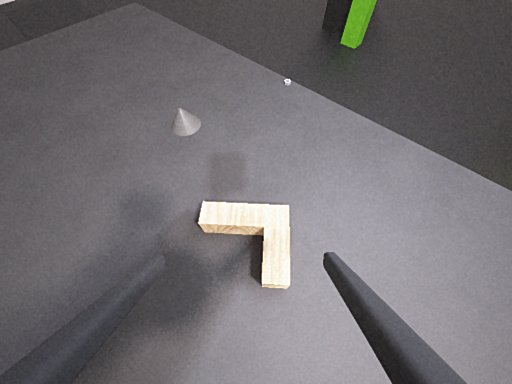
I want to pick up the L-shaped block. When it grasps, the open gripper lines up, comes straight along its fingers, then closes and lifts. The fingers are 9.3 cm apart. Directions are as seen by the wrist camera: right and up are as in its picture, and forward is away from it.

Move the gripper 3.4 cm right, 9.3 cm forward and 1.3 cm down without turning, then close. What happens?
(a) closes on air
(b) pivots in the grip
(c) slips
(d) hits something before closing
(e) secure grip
e

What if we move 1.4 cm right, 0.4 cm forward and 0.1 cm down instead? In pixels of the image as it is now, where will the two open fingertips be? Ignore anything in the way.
[190, 261] and [343, 258]

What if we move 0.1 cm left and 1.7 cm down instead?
[162, 291] and [320, 289]

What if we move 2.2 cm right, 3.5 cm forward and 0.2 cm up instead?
[213, 244] and [337, 242]

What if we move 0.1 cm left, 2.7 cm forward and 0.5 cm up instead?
[180, 242] and [310, 239]
